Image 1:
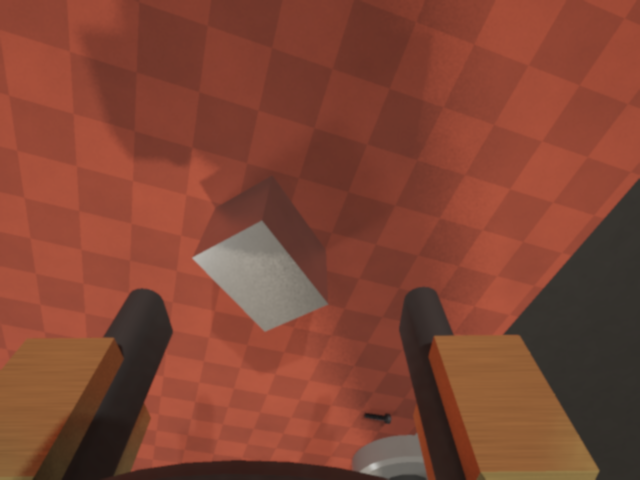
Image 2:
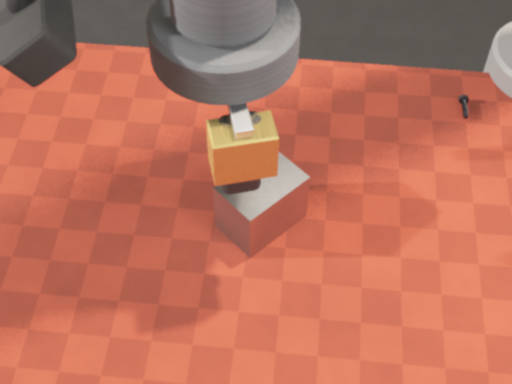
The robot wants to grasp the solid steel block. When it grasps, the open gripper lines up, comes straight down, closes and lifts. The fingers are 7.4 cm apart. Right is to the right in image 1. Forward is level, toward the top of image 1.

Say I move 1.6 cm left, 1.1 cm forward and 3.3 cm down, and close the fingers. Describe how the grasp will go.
The fingers miss it, and close on air.

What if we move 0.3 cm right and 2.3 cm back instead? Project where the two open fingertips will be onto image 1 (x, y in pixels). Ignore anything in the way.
[192, 361] and [400, 360]

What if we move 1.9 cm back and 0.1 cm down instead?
[182, 351] and [394, 349]

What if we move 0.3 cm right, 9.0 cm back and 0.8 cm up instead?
[217, 473] and [386, 471]

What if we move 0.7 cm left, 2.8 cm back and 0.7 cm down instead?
[173, 354] and [370, 353]
